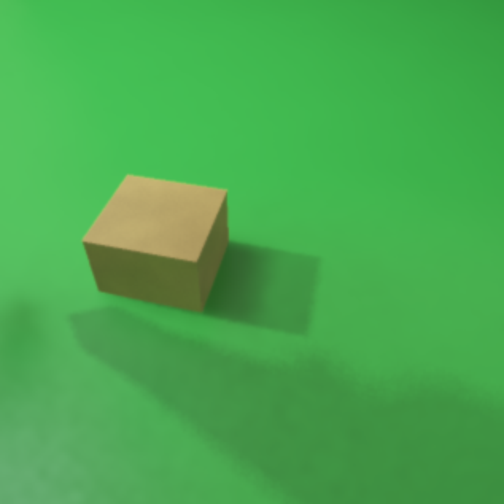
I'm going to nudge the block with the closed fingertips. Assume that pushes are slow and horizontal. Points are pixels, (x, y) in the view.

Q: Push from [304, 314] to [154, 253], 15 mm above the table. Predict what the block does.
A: It slides, and turns clockwise by about 50° (seen from above).

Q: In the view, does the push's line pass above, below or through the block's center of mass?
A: Below it

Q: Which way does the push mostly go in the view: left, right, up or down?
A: left
